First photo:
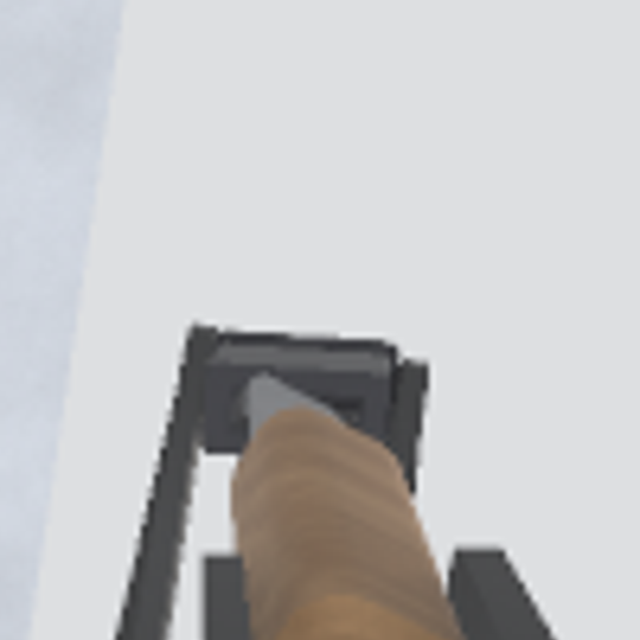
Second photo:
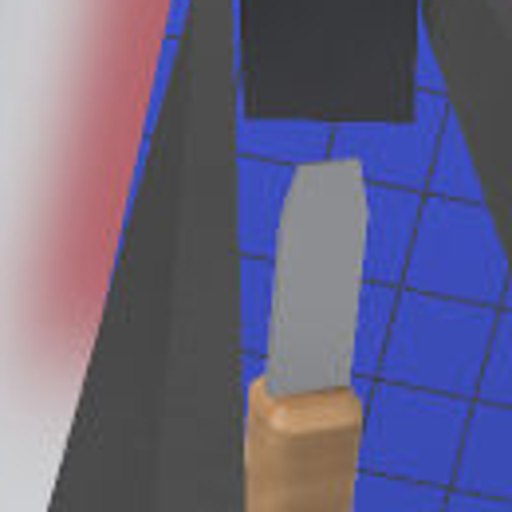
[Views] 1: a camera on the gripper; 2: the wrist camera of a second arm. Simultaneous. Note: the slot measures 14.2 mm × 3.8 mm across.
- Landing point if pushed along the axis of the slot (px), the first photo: (298, 383)
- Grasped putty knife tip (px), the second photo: (329, 161)
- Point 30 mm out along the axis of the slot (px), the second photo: (330, 295)
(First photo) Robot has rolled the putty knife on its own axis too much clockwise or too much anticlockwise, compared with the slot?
clockwise
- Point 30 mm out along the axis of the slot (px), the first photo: (285, 452)
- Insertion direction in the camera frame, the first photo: [0.13, -0.21, 0.97]
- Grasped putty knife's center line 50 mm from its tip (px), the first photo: (325, 529)
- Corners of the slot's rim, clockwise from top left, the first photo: (235, 393), (358, 402), (355, 434), (233, 425)
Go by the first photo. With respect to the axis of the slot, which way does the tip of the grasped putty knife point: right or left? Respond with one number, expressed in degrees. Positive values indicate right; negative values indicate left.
-5
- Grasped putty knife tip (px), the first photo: (295, 395)
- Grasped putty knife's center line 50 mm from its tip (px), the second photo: (297, 480)
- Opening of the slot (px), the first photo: (295, 414)
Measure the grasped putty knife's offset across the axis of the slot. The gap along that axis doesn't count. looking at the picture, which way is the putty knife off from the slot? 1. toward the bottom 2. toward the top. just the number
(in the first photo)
2
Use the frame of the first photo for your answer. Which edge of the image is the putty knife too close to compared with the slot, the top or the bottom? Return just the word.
top
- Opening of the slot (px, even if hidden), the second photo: (329, 99)
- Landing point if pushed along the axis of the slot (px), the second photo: (328, 85)
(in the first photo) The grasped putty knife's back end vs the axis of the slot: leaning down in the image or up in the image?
Down
